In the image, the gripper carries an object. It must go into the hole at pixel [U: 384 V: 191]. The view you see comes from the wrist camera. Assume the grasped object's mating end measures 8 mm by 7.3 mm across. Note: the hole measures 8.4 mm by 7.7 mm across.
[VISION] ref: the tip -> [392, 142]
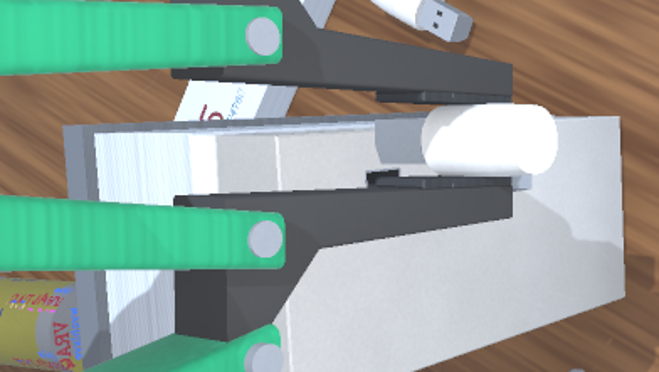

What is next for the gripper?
Swing the object's rear end 4° farther from the camera, pivoting on its tip. Roll it 3° counterclockwise, as seen from its rear end. Move the object 8.7 mm down in the image and 13.7 mm farther from the camera. Then push it straight in.
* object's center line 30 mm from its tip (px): [533, 139]
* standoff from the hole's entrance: 14.6 mm
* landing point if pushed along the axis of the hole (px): [327, 142]
